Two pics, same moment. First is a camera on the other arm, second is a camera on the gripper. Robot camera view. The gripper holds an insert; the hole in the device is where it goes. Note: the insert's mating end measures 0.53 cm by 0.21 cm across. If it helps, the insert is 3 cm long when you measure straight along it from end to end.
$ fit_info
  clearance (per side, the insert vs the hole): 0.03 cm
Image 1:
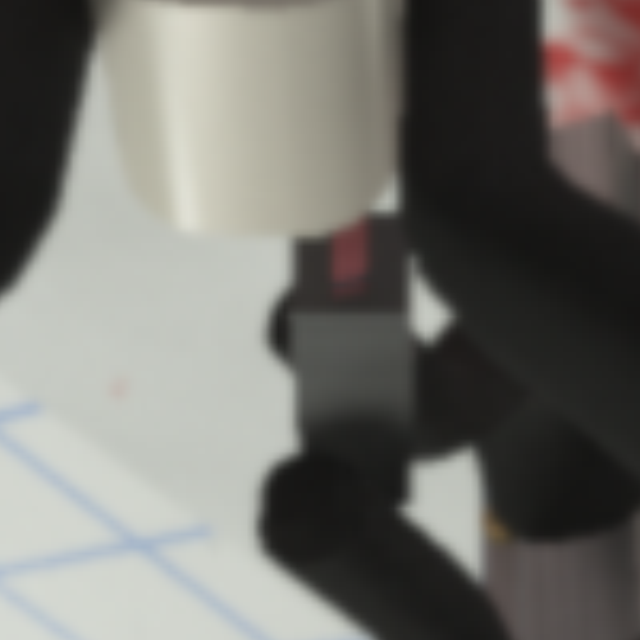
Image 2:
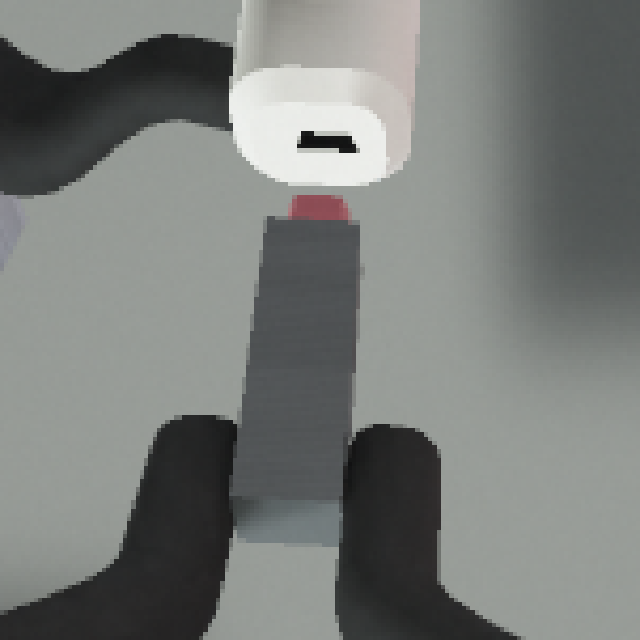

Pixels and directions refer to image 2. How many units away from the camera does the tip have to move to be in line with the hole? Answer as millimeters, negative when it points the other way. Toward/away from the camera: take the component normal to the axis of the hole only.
4.1
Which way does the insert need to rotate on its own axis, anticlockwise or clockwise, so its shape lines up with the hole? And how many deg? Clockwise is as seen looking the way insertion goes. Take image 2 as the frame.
3.2° anticlockwise
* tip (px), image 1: (349,221)
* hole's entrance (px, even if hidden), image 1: (276,129)
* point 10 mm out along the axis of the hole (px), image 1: (283,226)
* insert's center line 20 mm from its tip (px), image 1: (355,383)
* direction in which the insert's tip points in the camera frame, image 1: [0.02, -0.62, -0.78]
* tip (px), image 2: (319,202)
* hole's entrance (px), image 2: (326,142)
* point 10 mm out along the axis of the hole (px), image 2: (317,231)
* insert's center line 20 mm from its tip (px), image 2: (299,405)
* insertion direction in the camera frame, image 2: [0.05, -0.90, 0.44]
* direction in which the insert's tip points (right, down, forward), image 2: [0.05, -0.90, 0.44]
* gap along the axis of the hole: 9.9 mm
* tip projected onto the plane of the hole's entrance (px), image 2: (328,112)
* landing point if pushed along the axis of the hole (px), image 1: (345,126)
